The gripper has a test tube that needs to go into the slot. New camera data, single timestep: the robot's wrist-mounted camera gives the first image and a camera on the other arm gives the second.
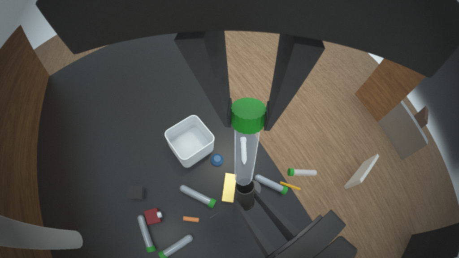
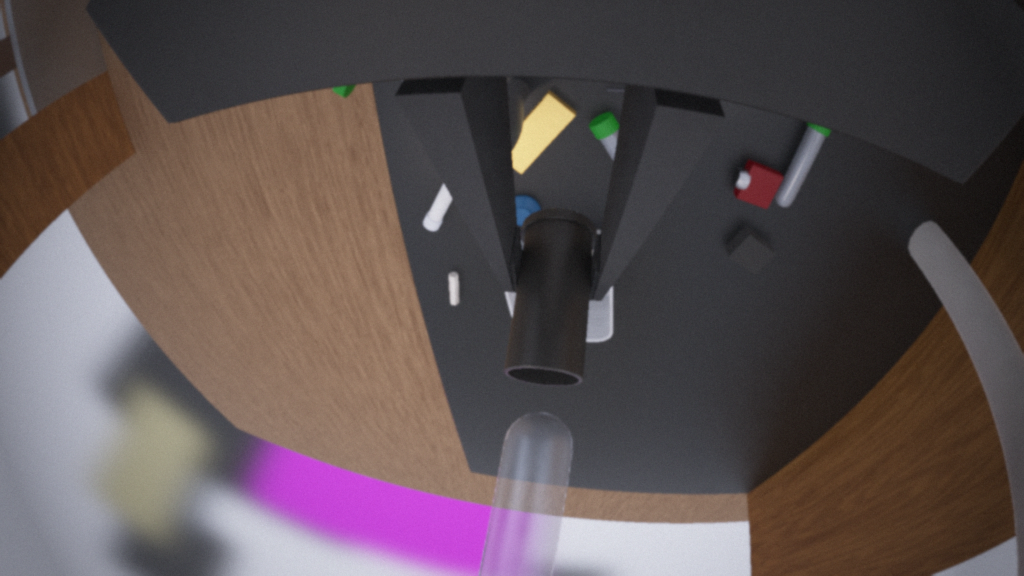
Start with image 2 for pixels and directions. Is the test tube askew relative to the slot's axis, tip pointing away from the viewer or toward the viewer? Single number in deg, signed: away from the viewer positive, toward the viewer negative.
4.0

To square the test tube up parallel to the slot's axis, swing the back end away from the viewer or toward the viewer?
Away
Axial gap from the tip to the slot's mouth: 11.0 mm
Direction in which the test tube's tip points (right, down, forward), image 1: [0.02, 0.70, 0.71]
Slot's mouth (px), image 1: (245, 185)
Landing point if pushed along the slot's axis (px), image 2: (547, 379)
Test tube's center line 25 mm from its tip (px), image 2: (530, 493)
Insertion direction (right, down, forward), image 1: [0.08, 0.74, 0.67]
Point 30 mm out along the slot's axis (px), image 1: (244, 172)
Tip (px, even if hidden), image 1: (243, 180)

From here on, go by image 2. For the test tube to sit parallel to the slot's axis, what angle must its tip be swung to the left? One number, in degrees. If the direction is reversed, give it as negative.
1.5
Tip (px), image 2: (543, 413)
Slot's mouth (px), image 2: (543, 377)

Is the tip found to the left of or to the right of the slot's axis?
Right

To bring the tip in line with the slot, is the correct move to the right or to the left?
Left
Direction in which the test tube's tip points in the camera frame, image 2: [0.17, -0.86, 0.48]
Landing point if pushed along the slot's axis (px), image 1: (243, 185)
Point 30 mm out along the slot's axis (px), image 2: (530, 474)
